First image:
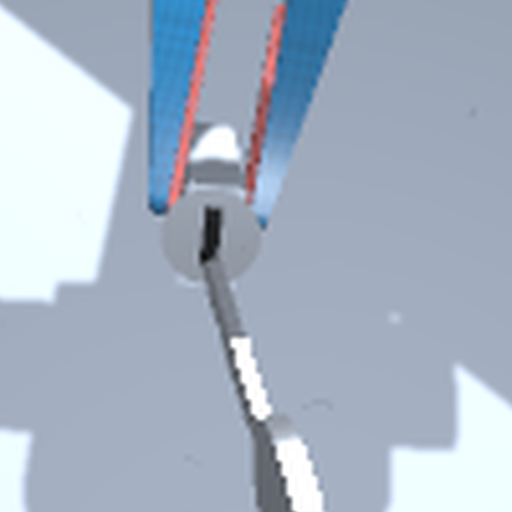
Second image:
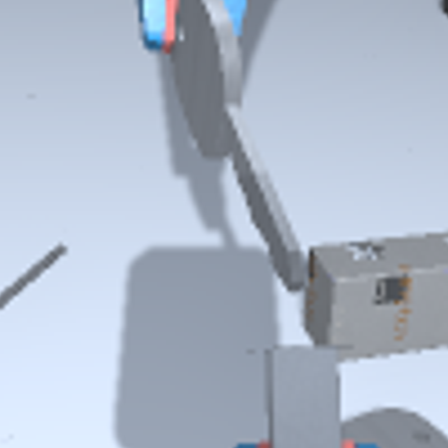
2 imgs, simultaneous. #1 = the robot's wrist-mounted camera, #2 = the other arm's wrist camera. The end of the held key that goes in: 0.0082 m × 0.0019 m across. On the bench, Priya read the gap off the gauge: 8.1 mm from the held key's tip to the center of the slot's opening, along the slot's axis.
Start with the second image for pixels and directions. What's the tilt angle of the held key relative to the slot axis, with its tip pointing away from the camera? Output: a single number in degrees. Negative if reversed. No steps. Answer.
-30.6
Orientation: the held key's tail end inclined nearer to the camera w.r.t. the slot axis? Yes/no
No
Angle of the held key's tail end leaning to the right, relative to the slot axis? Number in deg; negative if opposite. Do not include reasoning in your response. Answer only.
-17.5
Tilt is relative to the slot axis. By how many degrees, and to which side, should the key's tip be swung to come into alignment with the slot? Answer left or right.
17.5 degrees, left
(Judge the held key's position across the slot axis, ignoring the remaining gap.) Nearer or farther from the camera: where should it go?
nearer
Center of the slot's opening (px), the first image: (211, 236)
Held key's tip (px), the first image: (209, 265)
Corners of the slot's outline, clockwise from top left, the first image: (206, 205), (223, 207), (216, 267), (198, 265)
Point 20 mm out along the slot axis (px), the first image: (214, 274)
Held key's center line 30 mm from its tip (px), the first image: (264, 444)
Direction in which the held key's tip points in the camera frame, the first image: [-0.29, -0.71, 0.65]
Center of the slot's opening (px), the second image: (300, 348)
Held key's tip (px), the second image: (297, 287)
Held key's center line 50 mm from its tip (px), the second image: (192, 38)
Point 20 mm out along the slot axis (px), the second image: (294, 197)
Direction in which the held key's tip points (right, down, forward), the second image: [0.33, 0.75, -0.57]
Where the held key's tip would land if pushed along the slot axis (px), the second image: (299, 348)
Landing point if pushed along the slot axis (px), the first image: (208, 251)
